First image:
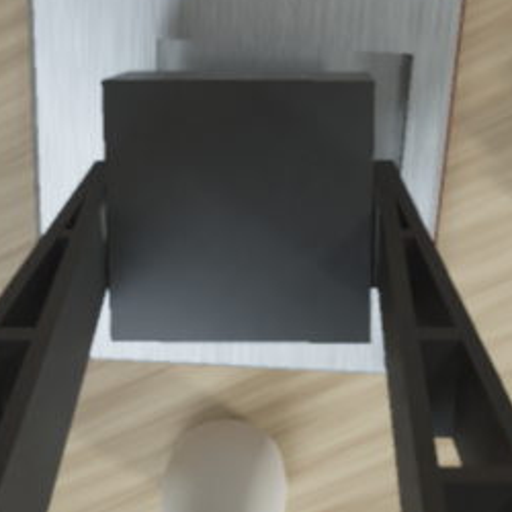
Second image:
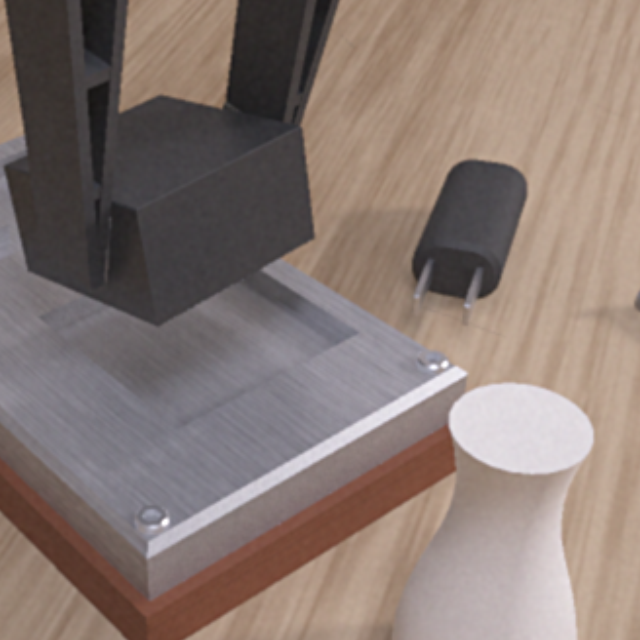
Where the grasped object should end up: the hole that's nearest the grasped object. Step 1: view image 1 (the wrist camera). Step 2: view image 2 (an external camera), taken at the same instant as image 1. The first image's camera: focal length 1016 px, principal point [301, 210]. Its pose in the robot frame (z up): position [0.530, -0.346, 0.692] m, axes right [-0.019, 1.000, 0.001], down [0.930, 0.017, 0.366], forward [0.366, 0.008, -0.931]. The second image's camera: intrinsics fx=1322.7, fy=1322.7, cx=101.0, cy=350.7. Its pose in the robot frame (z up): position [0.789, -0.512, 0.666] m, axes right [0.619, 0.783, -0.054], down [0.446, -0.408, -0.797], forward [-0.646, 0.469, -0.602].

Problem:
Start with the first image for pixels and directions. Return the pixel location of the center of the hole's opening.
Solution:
[278, 168]
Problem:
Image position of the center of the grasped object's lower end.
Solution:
[249, 188]
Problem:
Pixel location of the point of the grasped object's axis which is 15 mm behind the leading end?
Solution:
[243, 202]
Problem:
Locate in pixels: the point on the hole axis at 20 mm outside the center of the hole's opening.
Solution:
[276, 201]
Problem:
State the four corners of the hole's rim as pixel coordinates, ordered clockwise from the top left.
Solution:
[155, 38], [413, 54], [389, 286], [153, 273]
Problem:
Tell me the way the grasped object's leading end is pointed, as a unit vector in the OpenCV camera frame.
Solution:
[0.02, -0.19, 0.98]
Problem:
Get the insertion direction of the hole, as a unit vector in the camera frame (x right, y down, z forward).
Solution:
[0.00, -0.37, 0.93]
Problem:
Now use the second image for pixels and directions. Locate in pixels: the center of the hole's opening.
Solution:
[195, 324]
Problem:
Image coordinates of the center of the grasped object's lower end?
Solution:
[168, 256]
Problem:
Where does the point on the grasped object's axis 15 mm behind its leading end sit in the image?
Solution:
[158, 194]
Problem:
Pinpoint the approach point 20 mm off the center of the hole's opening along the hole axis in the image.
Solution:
[194, 251]
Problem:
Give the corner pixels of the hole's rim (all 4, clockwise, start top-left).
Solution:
[37, 316], [210, 238], [360, 332], [177, 429]
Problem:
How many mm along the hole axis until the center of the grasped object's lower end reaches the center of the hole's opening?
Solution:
19.9 mm
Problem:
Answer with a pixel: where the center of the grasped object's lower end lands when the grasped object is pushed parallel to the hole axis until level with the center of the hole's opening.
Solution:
[170, 328]
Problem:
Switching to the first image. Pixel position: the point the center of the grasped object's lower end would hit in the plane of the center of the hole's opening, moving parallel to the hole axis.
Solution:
[253, 156]
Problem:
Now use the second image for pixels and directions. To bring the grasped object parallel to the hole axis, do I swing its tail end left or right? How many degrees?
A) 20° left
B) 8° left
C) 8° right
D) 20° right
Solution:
C
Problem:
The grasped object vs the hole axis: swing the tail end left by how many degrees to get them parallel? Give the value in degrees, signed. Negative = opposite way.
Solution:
-8
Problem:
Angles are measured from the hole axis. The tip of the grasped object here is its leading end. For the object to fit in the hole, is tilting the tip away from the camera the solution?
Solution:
Yes
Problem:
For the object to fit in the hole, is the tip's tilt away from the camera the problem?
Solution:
No
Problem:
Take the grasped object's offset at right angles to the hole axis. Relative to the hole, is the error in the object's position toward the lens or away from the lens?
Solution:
Toward the lens
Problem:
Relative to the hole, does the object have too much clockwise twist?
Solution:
No.
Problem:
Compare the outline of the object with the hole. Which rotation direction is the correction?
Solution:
Clockwise
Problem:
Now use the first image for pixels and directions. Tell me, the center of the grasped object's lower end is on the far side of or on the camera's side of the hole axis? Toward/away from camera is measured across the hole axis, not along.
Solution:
Camera's side
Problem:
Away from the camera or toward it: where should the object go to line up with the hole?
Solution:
Away from it
